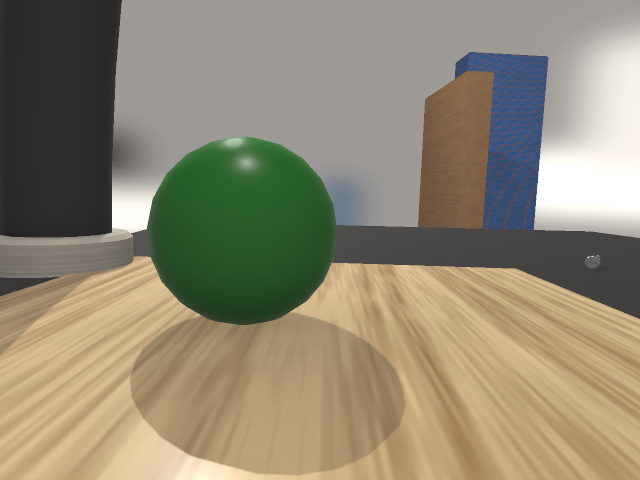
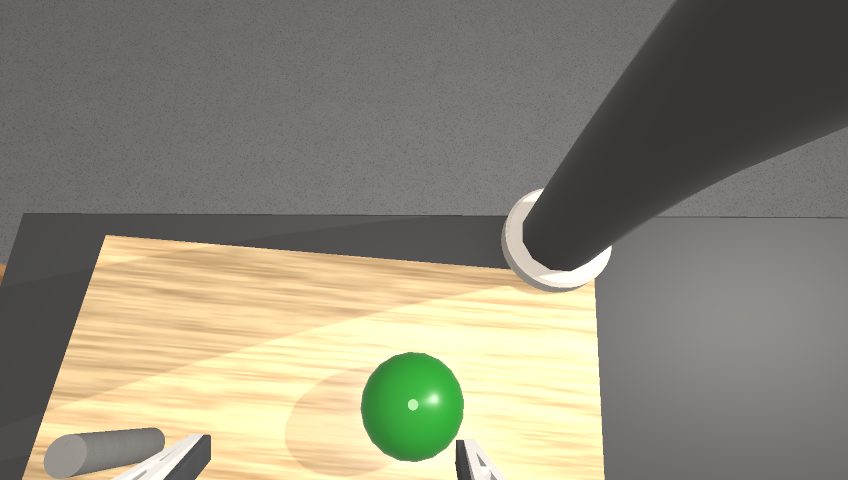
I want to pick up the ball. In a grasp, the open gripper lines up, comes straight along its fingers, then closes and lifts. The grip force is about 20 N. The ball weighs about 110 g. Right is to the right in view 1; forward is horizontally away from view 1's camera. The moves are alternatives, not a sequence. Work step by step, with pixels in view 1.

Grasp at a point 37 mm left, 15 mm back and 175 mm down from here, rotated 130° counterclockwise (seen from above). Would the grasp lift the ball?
Open fingertips: (0, 188) and (250, 194)
Their height above the table: 50 mm
Way in: a finger hits the ball at (239, 138).
Answer: No

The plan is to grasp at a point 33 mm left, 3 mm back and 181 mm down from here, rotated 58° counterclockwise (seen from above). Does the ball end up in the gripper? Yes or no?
Open fingertips: (106, 204) and (262, 214)
Their height above the table: 45 mm
Way in: clear.
The fingers overlap it by 25 mm from their tips.
They meet a corner or a slope.
That's too steep for friction to hold.
Answer: No
